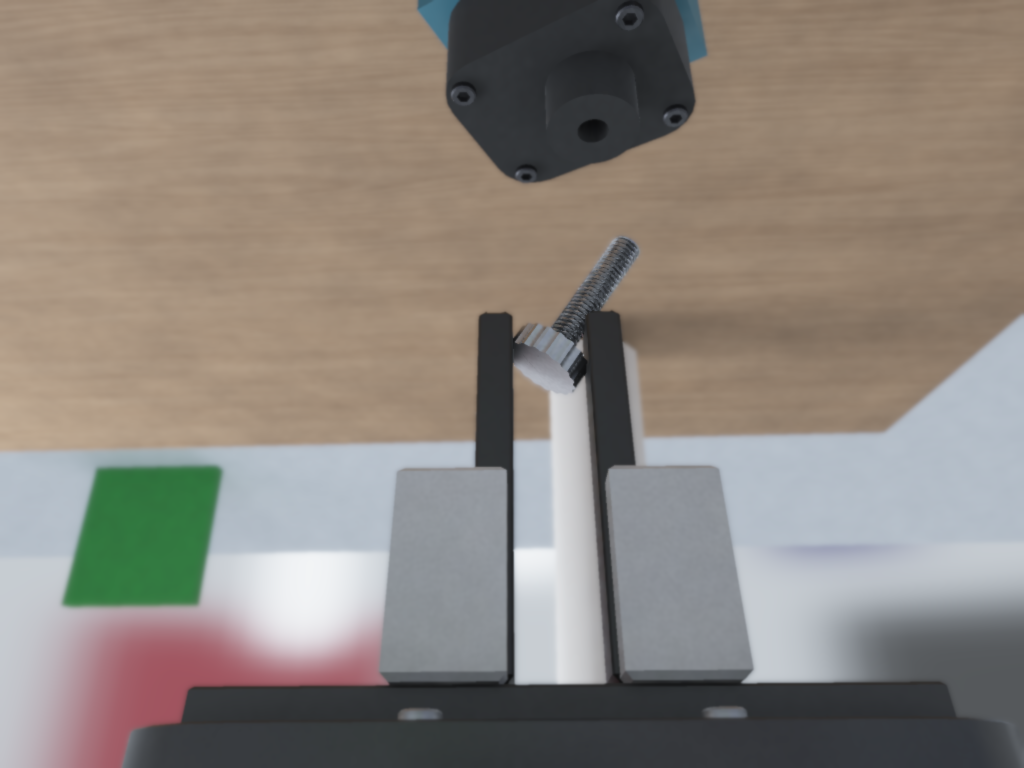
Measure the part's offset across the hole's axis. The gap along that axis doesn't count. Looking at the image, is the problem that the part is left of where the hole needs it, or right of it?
It's right of it.

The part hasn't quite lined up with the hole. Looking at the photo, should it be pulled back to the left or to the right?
It should be pulled back to the left.

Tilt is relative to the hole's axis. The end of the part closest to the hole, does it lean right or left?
It leans right.

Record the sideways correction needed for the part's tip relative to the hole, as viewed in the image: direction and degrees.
Left, 33°

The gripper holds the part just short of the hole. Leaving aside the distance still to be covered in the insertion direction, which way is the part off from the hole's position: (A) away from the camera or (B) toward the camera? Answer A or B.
A

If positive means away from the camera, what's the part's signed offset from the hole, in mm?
+3.7 mm
